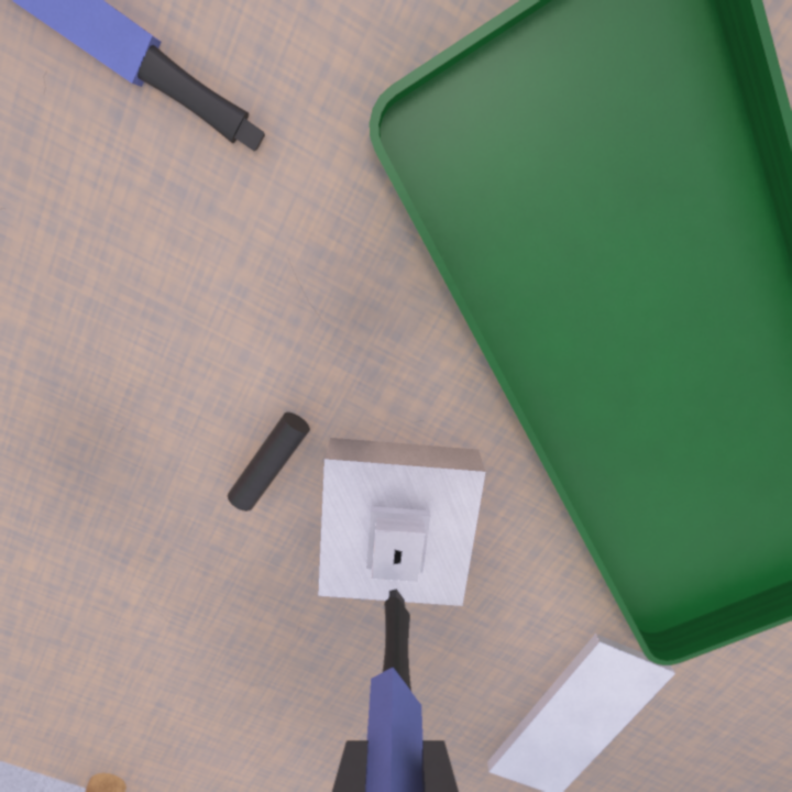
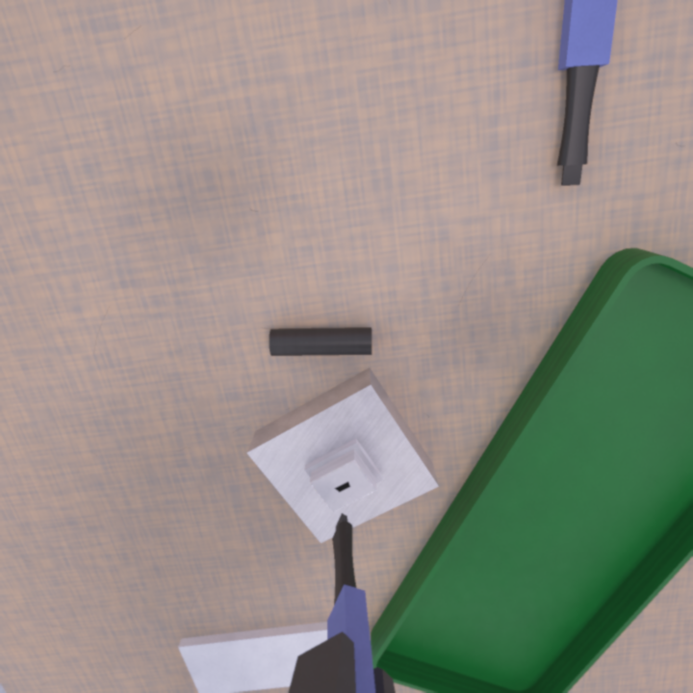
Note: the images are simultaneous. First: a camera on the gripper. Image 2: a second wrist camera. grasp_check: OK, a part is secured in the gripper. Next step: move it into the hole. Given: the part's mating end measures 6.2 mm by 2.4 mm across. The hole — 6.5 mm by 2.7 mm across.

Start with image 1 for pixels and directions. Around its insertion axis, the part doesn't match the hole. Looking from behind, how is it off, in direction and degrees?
Counter-clockwise by 37°
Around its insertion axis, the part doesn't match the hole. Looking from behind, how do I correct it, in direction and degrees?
Clockwise by 37°
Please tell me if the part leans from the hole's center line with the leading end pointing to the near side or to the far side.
Far side
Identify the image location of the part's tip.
(397, 595)
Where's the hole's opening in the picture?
(397, 557)
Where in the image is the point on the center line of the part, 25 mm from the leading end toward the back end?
(396, 657)
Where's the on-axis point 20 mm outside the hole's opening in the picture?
(397, 600)
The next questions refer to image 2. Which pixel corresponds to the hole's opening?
(343, 487)
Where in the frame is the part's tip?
(341, 520)
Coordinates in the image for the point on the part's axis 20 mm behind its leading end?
(343, 562)
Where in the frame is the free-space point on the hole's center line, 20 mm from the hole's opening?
(341, 524)
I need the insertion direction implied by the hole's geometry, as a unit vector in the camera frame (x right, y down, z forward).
[0.02, -0.36, 0.93]
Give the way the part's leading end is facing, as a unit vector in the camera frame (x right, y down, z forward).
[-0.04, -0.31, 0.95]
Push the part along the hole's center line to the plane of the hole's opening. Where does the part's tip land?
(343, 487)
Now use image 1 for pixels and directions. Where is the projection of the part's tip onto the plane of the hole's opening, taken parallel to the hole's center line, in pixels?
(397, 557)
